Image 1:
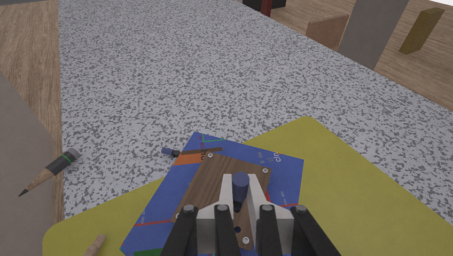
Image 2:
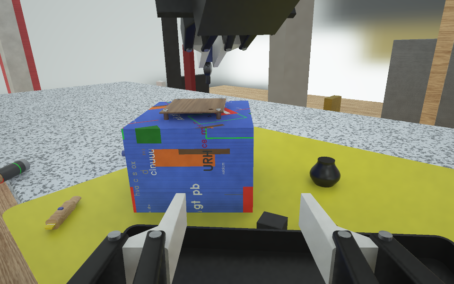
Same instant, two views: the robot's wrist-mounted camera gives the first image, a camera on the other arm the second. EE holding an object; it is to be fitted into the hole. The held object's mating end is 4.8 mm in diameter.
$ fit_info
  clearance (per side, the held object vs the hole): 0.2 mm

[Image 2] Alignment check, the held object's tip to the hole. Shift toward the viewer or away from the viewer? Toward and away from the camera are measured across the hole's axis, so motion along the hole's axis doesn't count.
toward
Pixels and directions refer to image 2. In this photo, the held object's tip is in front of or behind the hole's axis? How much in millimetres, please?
behind, 2.2 mm
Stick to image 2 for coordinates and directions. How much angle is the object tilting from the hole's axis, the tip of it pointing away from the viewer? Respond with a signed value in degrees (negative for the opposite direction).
0
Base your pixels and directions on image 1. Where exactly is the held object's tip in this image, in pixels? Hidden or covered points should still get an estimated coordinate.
(236, 210)
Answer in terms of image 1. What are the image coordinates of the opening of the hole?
(237, 229)
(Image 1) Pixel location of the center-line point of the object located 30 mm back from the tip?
(239, 187)
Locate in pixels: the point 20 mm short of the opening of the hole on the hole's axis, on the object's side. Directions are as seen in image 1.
(238, 218)
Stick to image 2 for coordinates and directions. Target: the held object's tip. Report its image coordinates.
(208, 84)
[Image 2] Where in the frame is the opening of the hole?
(211, 109)
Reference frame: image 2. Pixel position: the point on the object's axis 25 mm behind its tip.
(207, 58)
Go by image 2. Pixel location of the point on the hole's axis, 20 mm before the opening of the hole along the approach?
(210, 90)
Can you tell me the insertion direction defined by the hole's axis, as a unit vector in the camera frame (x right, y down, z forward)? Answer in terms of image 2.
[0.02, 0.94, 0.33]
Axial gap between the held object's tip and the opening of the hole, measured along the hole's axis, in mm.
26.2 mm
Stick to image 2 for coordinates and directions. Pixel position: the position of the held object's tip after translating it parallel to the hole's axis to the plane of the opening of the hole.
(209, 108)
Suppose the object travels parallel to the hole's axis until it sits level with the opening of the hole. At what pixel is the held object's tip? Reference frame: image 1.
(235, 226)
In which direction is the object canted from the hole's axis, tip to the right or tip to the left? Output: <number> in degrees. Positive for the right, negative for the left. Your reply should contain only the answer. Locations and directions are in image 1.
-1
